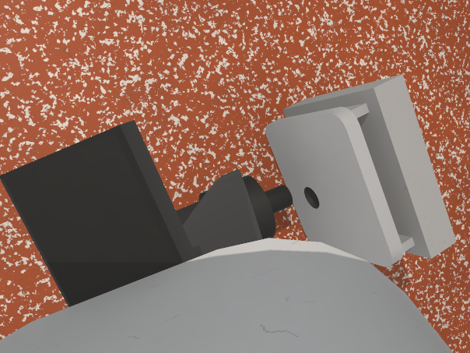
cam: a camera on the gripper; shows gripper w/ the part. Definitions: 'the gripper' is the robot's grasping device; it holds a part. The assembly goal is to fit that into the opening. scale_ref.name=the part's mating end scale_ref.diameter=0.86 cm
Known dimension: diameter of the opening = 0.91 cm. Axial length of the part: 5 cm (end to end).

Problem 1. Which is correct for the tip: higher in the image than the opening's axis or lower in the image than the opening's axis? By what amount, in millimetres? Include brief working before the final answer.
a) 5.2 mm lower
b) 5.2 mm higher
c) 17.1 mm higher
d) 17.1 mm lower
Tip at (286, 195), opening at (311, 197)
Gap along the axis ≈ 8.9 mm
Pushed straight in, it lands at (305, 185)
Its miss has a component of 14.0 px toward the top of the picture
Scale that way ≈ 2.67 px/mm
Offset = 14.0 / 2.67 = 5.2 mm
Final answer: b
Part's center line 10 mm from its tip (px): (263, 205)
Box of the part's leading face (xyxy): [280, 184, 292, 205]
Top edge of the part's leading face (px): (282, 185)
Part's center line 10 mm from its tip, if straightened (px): (264, 207)
